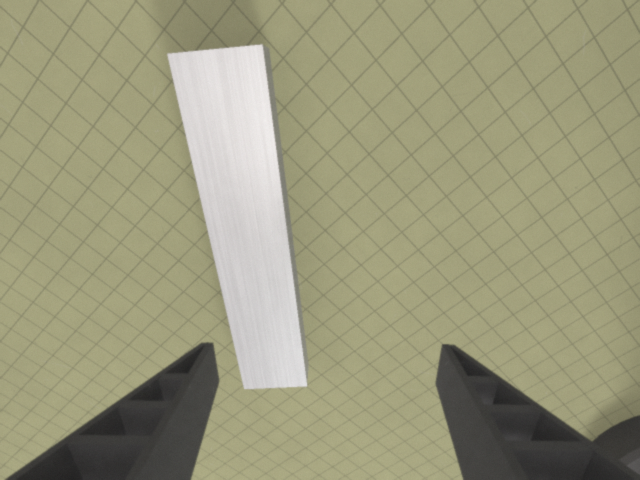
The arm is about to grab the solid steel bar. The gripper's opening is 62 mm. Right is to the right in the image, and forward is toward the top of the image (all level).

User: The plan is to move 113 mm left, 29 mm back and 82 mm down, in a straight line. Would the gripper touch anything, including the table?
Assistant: No.

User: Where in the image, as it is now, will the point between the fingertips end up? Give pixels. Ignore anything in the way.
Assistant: (112, 290)

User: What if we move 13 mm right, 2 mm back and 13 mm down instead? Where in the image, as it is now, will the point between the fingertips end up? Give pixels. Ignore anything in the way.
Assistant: (367, 338)

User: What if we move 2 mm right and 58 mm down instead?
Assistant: (331, 265)

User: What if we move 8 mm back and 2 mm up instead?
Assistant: (326, 390)
